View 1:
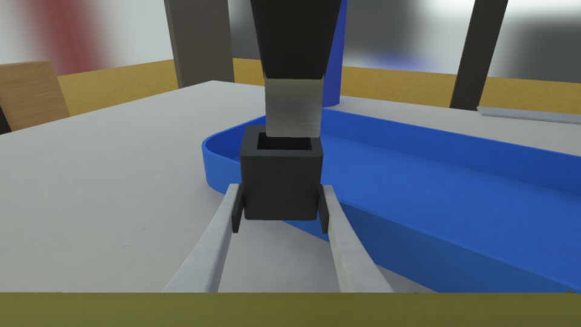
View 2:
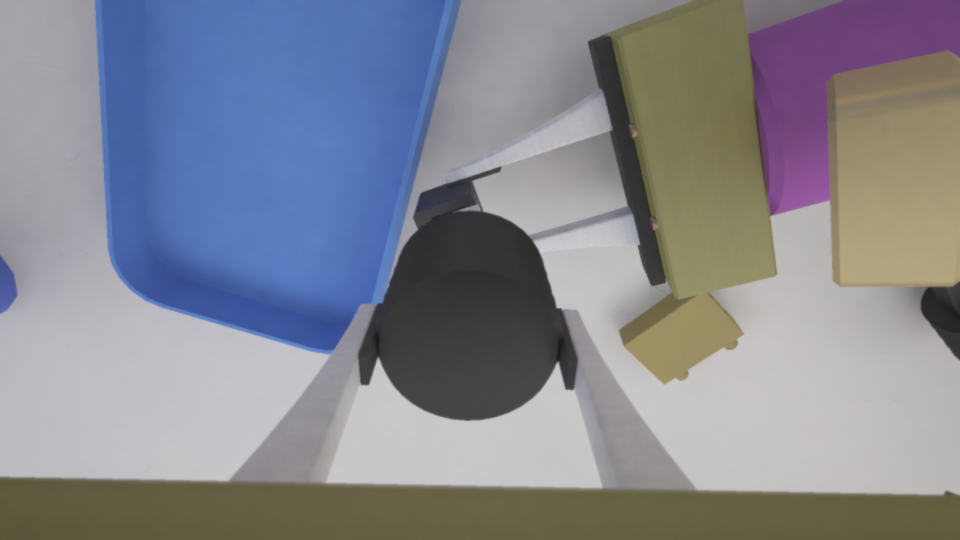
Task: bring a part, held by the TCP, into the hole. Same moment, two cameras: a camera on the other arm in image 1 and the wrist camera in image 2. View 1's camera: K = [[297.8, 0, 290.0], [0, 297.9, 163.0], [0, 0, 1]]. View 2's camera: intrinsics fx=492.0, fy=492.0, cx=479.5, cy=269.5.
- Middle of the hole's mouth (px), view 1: [284, 140]
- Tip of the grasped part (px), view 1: [293, 130]
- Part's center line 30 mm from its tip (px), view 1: [294, 33]
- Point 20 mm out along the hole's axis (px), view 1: [285, 87]
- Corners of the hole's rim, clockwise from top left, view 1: [259, 132], [309, 133], [312, 150], [256, 149]
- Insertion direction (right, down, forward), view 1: [-0.03, 0.83, 0.56]
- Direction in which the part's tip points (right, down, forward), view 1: [-0.01, 0.85, 0.52]
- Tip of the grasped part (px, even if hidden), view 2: [471, 230]
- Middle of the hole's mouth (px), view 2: [457, 235]
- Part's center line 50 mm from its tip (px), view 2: [470, 296]
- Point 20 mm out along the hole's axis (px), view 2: [457, 255]
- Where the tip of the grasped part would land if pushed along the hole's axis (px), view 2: [471, 223]
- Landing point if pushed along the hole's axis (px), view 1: [292, 150]

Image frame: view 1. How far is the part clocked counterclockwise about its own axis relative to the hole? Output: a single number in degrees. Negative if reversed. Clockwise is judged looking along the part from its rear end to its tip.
-1.5

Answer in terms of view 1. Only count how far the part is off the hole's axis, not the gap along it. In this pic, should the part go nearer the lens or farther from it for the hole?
Farther

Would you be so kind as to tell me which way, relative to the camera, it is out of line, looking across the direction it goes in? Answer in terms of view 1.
Toward the camera

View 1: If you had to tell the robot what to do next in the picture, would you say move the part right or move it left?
I'd say move it left.

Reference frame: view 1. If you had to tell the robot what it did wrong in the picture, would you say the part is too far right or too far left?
I'd say it's too far right.

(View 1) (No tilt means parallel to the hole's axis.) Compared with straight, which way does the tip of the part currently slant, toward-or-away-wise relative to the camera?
Toward the camera

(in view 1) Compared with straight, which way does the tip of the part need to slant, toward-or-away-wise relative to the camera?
Away from the camera

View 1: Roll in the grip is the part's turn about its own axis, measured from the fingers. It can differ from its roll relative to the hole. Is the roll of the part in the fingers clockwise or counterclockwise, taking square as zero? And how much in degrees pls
Counterclockwise, 20.1 degrees
